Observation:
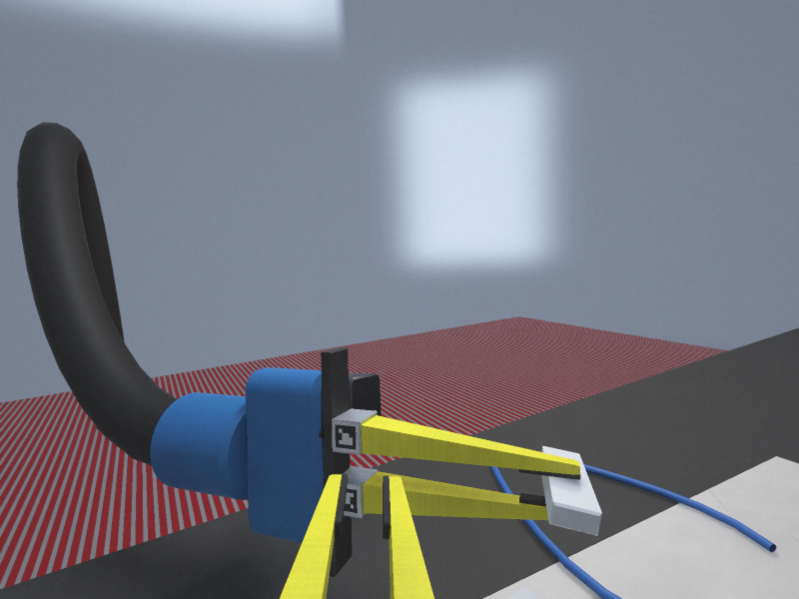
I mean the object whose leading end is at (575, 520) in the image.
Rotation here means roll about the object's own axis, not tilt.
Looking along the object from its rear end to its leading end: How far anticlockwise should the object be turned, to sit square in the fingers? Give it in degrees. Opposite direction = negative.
-9
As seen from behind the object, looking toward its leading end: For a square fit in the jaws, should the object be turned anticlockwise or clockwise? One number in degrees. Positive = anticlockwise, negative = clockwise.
-9
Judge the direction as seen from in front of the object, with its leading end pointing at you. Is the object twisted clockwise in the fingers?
yes
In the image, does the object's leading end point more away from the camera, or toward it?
toward
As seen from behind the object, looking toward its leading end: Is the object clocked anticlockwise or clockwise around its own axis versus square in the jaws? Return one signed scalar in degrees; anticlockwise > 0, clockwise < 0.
9
